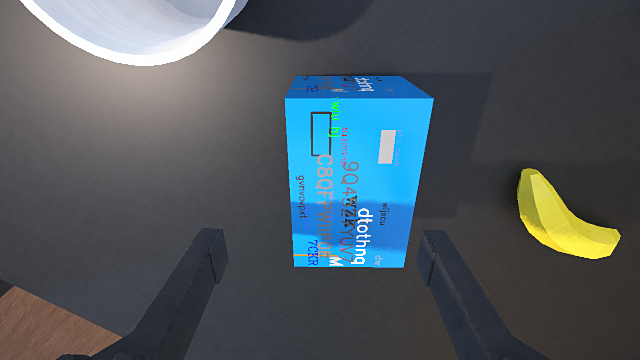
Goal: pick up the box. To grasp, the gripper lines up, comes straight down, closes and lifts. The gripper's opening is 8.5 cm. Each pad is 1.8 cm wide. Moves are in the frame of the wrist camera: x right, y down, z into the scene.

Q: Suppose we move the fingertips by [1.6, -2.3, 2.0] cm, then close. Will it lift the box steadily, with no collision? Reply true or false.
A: true
